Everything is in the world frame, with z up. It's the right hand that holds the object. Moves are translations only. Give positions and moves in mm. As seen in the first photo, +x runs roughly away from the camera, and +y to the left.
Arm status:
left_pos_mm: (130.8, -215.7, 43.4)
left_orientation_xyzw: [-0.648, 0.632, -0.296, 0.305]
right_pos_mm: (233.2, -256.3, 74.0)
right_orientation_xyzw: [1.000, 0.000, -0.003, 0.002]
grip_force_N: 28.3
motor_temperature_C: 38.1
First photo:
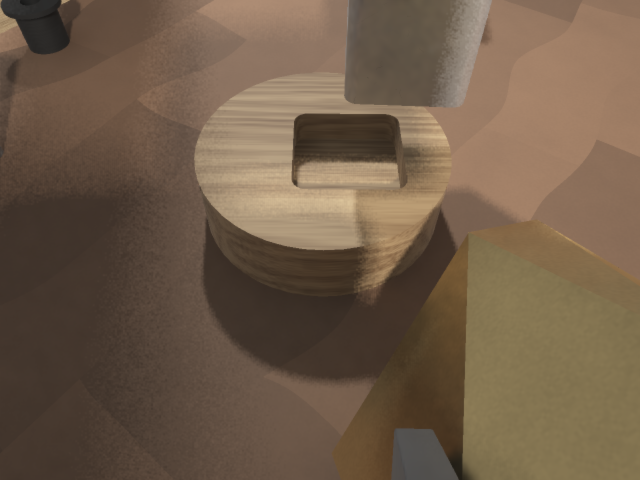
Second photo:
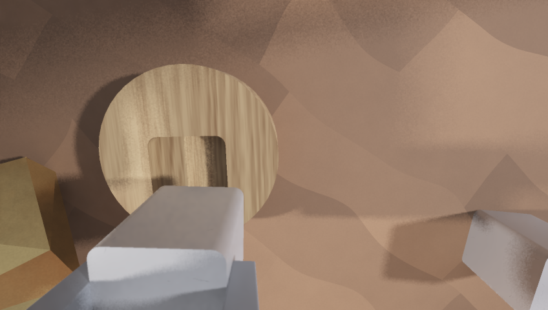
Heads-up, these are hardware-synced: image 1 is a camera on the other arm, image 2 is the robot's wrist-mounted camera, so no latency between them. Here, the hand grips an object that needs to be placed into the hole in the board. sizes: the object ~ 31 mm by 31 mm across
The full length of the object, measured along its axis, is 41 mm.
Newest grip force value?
28.3 N
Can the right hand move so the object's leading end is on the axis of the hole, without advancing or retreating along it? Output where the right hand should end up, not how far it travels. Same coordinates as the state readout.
(223.4, -242.8, 74.0)
